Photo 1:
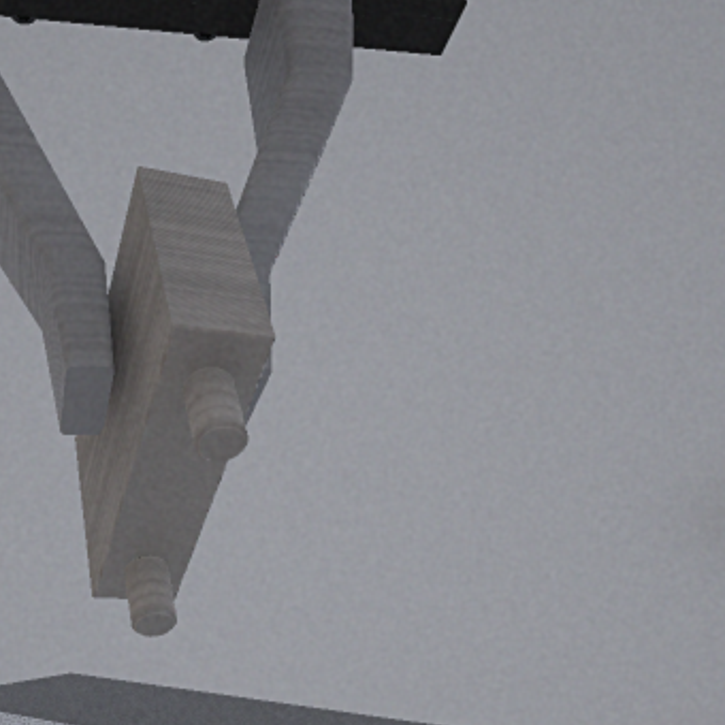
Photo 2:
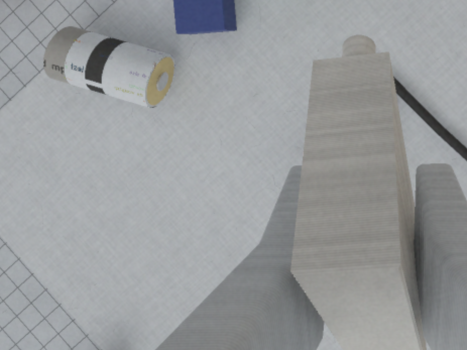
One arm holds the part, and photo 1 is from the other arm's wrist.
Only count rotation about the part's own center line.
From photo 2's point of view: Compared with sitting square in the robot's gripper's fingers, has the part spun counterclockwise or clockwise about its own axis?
counterclockwise
